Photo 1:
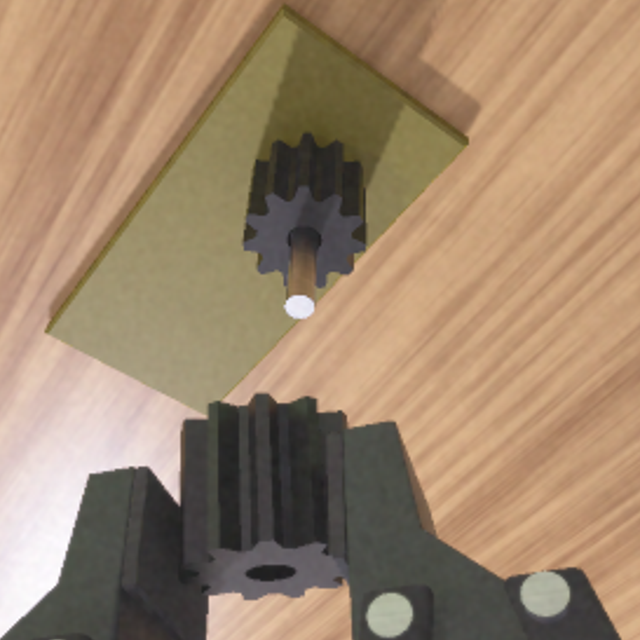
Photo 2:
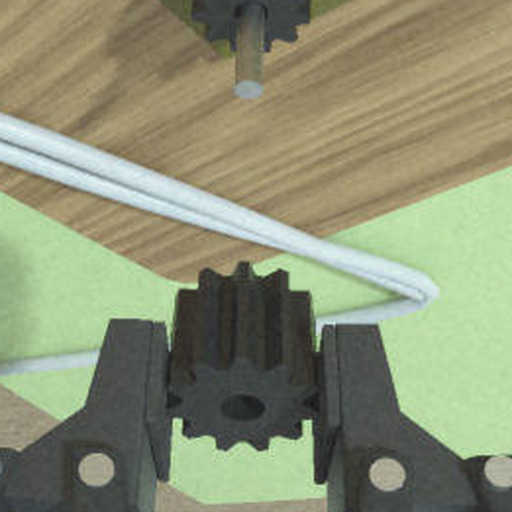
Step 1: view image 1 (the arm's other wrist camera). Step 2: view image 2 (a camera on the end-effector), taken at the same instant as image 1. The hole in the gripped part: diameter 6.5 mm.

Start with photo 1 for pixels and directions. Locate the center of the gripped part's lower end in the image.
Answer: [265, 433]
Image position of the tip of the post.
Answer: [299, 306]
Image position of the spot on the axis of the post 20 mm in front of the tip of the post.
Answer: [294, 388]
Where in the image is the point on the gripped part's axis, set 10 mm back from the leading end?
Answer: [268, 503]
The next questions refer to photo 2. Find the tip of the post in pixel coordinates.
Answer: [248, 90]
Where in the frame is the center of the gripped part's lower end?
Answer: [243, 313]
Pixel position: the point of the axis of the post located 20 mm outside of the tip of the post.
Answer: [245, 183]
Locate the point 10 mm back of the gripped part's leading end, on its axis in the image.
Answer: [243, 360]
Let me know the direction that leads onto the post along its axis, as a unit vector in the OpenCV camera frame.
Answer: [-0.01, -0.86, 0.50]
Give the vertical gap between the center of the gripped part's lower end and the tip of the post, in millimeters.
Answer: 39
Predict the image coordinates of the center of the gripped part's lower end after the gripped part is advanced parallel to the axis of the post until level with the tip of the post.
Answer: [248, 124]
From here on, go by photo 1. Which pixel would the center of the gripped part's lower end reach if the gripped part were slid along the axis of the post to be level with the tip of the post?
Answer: [281, 262]
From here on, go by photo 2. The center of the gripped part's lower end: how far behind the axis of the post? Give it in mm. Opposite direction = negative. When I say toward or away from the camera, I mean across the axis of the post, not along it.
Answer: 10
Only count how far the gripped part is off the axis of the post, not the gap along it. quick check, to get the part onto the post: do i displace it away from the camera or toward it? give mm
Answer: toward the camera, 10 mm
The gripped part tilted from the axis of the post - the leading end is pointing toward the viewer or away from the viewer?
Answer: Away
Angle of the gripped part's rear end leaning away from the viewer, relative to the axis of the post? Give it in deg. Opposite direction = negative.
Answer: -19
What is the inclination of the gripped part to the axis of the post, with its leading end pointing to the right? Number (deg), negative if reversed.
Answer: 0
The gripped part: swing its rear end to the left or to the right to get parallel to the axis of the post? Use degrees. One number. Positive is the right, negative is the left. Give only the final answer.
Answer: 0
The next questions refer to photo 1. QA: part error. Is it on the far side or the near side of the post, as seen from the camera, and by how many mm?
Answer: Near side, 9 mm
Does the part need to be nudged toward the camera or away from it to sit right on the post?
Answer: Away from it
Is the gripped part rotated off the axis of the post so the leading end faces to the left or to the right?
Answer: Left
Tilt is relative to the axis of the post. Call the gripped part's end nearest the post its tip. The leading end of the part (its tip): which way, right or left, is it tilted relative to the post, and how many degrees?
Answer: Left, 6°
